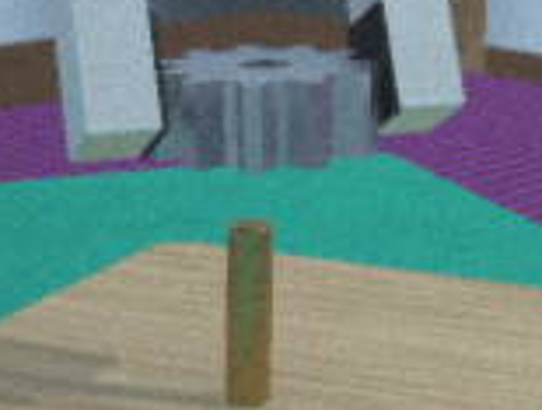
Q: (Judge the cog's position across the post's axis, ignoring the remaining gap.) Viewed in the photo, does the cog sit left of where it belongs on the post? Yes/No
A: No
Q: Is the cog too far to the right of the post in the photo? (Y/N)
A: Y
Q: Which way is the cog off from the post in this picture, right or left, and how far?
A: Right, 2 mm
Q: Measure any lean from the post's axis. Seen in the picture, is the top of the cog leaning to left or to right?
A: left
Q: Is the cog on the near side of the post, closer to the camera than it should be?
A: Yes
